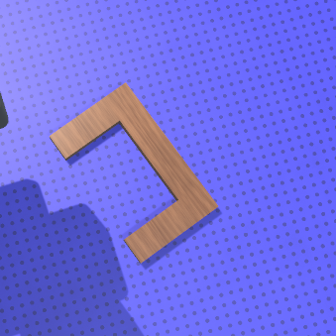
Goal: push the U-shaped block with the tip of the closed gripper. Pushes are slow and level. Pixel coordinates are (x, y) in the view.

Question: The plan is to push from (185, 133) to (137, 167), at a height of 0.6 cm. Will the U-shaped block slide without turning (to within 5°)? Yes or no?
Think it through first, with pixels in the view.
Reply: In the view, it goes mostly left.
The center of mass is at (141, 165).
The push's line passes through the center of mass.
Pushing left, through the center of mass, slides it with almost no turn.
Answer: Yes
